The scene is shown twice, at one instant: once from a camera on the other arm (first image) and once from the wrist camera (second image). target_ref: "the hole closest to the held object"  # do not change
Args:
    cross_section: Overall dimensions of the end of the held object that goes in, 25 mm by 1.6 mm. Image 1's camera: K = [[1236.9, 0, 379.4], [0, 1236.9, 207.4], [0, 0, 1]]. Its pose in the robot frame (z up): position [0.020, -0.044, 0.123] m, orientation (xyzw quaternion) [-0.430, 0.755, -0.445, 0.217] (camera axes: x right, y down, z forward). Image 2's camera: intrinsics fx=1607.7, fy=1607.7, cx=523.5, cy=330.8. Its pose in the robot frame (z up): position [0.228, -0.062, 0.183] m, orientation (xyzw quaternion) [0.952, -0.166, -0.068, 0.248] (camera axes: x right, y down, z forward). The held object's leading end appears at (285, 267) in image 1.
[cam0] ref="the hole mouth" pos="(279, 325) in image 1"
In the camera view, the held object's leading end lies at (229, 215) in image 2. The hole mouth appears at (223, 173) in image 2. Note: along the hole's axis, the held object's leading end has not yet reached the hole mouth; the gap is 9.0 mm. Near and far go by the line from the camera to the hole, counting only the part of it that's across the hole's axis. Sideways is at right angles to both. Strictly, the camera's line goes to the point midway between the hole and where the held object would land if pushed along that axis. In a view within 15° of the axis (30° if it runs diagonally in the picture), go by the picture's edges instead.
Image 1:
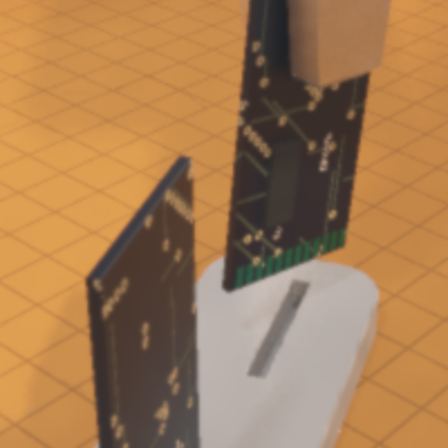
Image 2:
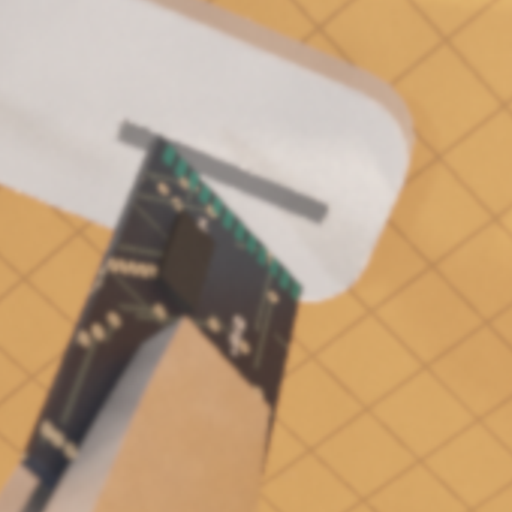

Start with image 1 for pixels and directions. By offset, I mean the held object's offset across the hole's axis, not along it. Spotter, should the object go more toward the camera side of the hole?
Yes
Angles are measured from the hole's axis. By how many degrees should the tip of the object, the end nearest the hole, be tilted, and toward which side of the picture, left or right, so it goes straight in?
5.1° to the right
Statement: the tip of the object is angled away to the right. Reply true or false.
false
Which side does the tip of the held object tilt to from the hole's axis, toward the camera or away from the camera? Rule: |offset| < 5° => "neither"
neither
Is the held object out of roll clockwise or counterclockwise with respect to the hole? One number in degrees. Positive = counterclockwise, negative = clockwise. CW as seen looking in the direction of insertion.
-30.8
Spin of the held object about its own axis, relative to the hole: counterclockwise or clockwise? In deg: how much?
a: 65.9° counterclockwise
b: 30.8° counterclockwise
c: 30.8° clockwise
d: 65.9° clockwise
c
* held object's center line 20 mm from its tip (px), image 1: (300, 152)
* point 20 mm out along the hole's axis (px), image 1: (281, 216)
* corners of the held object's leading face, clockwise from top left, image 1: (221, 289), (337, 243), (344, 248), (228, 294)
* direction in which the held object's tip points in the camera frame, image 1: [-0.14, 0.88, 0.45]
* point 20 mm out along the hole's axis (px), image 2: (185, 248)
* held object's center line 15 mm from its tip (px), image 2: (207, 286)
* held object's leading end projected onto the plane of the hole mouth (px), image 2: (244, 182)
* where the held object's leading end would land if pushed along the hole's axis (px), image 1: (284, 315)
